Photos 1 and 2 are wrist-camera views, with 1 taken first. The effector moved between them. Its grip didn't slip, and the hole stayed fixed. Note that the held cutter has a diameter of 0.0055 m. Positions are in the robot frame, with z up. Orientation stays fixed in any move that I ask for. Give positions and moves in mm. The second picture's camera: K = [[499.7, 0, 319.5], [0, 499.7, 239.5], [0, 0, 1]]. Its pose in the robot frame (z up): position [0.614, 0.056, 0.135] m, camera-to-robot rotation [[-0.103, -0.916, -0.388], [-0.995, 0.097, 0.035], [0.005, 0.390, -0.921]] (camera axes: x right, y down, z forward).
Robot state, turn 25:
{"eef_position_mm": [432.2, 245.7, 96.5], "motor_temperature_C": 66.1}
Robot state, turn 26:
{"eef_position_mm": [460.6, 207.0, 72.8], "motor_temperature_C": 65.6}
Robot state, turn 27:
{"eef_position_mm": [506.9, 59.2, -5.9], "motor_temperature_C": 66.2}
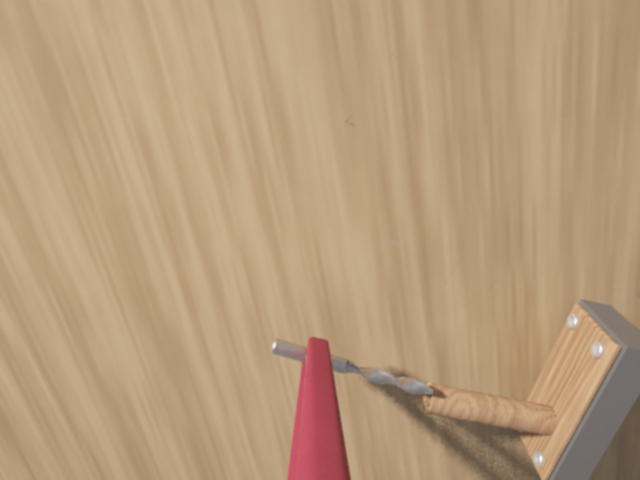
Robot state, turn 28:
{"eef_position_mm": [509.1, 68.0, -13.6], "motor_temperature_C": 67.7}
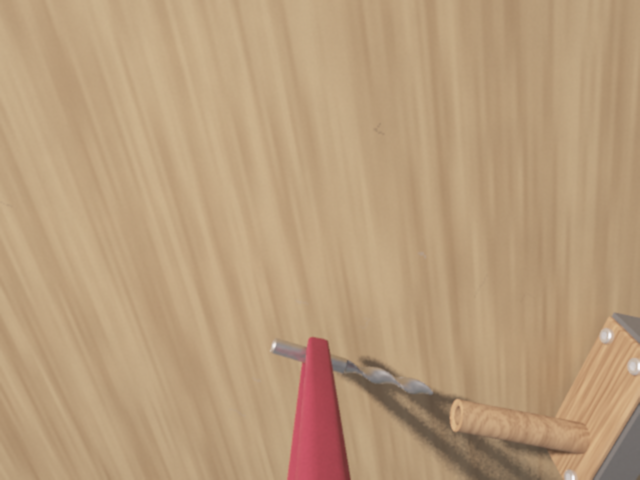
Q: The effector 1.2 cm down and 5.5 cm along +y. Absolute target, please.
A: [509.1, 123.0, -25.6]
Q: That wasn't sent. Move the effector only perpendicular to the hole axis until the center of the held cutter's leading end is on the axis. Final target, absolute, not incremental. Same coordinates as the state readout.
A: [503.1, 70.1, -11.0]
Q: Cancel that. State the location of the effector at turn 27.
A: [506.9, 59.2, -5.9]
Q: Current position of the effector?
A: [509.1, 68.0, -13.6]
